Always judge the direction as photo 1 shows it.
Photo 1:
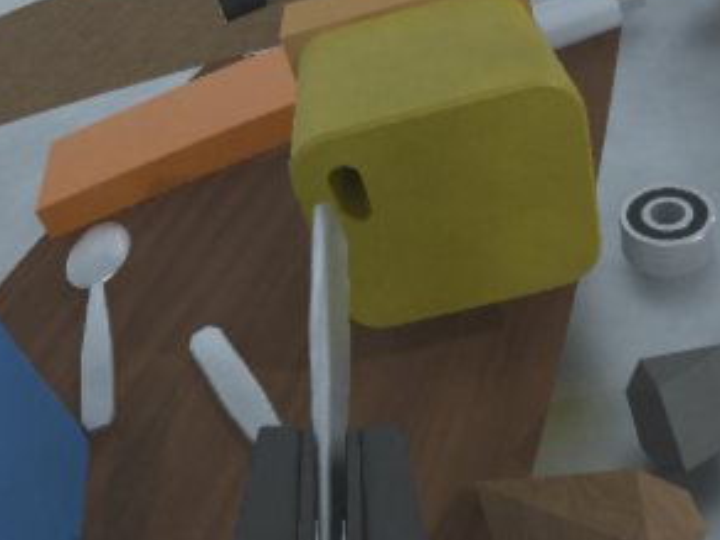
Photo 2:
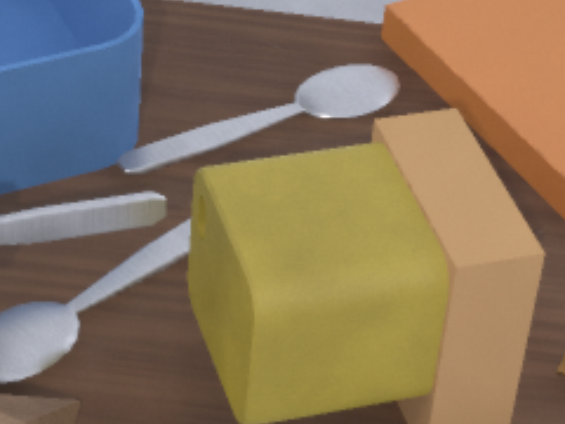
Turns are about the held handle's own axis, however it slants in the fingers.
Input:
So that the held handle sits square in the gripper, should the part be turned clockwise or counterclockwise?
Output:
clockwise

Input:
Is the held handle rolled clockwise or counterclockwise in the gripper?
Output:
counterclockwise
